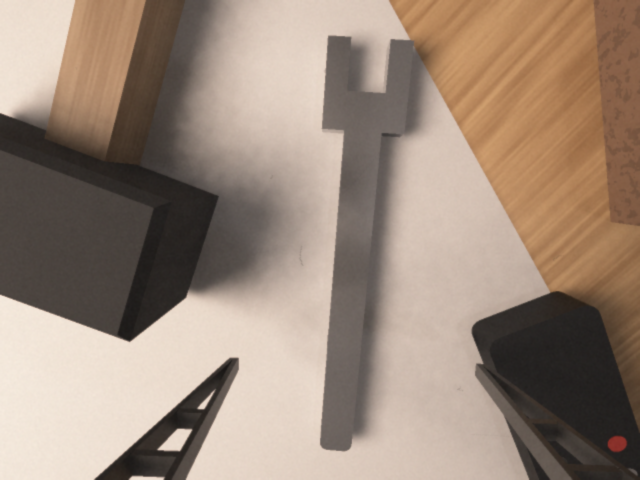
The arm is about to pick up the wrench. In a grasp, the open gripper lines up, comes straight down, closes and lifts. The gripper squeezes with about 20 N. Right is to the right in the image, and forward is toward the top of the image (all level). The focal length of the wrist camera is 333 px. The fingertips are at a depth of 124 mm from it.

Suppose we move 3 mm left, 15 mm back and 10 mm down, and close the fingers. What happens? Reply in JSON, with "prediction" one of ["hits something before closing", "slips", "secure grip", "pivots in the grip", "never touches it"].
{"prediction": "never touches it"}
